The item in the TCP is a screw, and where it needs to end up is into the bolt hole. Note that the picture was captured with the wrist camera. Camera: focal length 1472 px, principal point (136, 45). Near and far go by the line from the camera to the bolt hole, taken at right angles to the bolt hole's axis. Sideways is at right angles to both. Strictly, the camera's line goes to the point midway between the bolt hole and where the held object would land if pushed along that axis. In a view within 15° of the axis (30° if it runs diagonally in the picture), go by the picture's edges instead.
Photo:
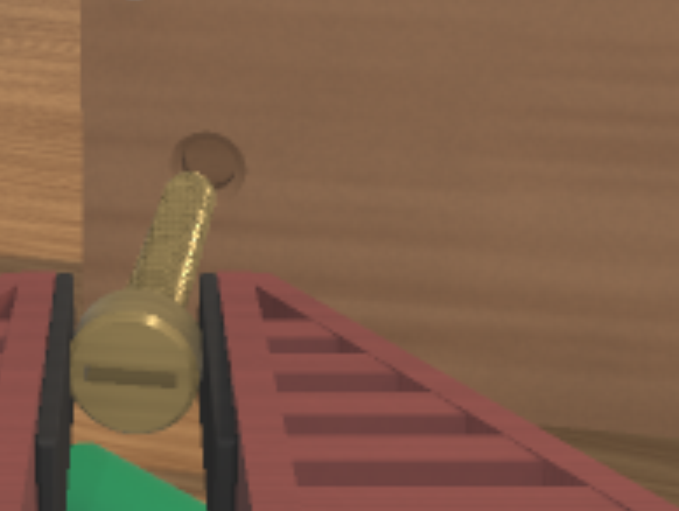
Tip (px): (190, 195)
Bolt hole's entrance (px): (207, 168)
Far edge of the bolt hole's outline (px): (197, 192)
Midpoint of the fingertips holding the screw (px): (136, 332)
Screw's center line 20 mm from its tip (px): (160, 285)
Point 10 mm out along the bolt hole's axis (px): (192, 205)
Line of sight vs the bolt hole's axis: 21°
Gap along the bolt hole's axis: 10.2 mm
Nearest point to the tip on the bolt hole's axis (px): (192, 205)
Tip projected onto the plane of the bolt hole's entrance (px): (205, 159)

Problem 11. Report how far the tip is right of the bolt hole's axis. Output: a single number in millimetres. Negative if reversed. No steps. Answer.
-0.5

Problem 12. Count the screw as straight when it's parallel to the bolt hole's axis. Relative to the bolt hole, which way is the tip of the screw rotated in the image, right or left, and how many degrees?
Left, 2 degrees

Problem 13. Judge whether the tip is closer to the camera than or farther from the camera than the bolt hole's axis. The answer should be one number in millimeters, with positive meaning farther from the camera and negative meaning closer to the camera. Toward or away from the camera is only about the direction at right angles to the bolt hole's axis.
-0.9

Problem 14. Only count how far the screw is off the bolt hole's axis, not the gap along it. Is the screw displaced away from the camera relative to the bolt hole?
No
